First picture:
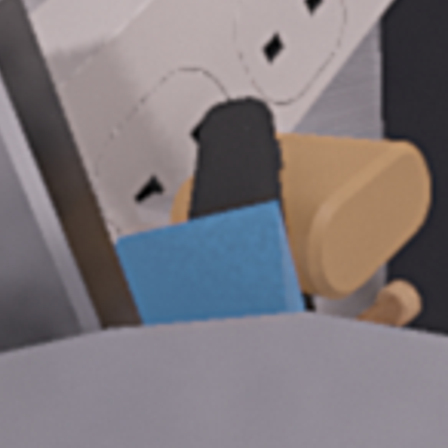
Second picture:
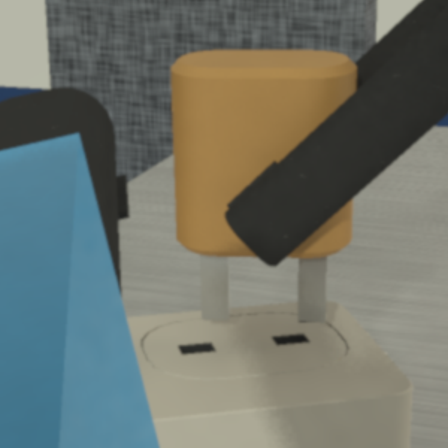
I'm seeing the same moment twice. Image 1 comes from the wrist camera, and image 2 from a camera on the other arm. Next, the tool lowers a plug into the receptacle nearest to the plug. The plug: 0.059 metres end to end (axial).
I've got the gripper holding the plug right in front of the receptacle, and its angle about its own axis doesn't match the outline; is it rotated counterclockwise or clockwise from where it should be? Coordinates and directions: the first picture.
It's rotated 19° clockwise from where it should be.

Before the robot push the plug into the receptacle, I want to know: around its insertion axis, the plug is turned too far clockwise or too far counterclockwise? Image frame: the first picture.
Too far clockwise

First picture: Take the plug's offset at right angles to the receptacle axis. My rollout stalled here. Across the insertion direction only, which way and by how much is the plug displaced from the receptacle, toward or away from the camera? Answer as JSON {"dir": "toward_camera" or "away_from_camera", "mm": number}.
{"dir": "toward_camera", "mm": 1}

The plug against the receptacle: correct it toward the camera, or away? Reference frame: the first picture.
away

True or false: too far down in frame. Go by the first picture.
True

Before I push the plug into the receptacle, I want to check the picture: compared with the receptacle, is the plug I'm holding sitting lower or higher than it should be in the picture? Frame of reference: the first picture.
lower

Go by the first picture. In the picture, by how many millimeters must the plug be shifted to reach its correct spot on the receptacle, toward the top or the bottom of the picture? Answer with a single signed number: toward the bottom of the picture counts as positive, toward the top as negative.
-5 mm

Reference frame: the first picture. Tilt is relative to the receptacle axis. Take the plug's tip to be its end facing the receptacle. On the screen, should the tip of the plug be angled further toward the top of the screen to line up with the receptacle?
Yes
